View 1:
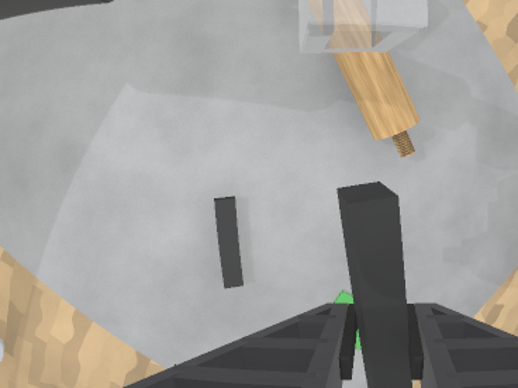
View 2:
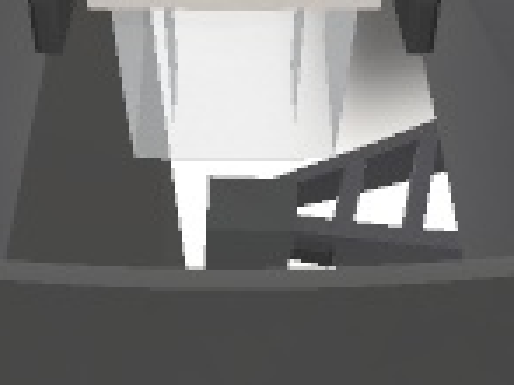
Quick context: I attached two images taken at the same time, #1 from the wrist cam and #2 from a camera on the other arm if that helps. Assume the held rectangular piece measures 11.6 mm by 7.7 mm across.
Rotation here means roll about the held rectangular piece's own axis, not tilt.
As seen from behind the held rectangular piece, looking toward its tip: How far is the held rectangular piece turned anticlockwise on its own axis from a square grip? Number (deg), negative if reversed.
-15
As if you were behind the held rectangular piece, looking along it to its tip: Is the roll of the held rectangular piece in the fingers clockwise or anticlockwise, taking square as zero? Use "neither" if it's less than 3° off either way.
Clockwise
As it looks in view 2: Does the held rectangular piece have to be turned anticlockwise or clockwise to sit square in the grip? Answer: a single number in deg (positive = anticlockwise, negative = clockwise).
-15
